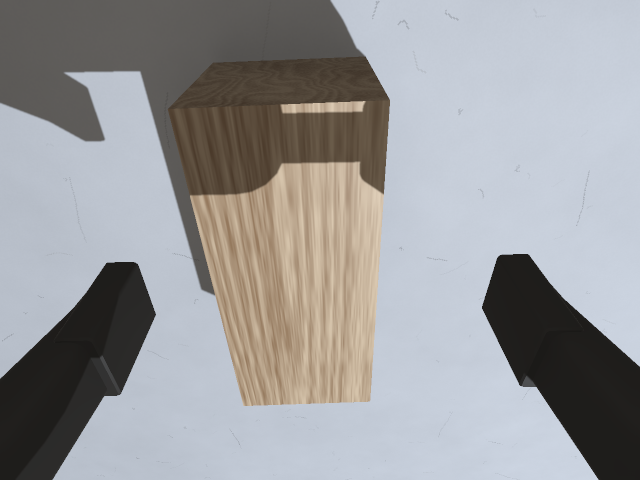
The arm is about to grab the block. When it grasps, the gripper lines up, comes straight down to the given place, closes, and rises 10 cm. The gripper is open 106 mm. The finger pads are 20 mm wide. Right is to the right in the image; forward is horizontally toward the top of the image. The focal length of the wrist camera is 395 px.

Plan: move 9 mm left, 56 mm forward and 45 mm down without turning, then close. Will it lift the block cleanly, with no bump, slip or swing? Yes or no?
Yes

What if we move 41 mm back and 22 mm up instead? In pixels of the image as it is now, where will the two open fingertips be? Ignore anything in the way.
(156, 429) and (482, 421)

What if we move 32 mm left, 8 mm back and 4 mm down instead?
(59, 301) and (381, 295)
